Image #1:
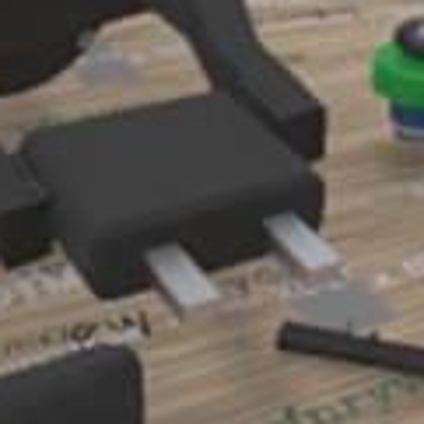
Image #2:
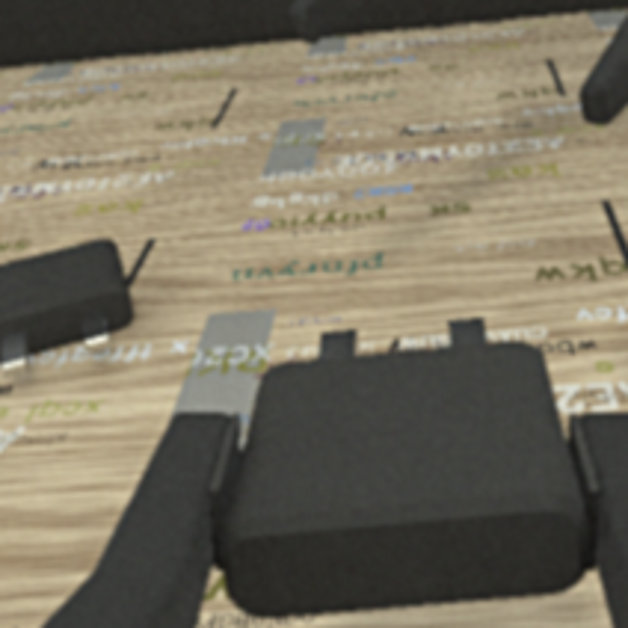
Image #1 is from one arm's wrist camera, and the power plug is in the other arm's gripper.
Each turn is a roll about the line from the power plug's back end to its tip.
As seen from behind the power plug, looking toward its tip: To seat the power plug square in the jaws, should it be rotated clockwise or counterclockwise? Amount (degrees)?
6° clockwise

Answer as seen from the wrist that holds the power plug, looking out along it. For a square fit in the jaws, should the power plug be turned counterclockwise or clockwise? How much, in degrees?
6° clockwise

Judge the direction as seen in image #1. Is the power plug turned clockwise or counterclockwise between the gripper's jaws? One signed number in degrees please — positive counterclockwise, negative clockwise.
-6
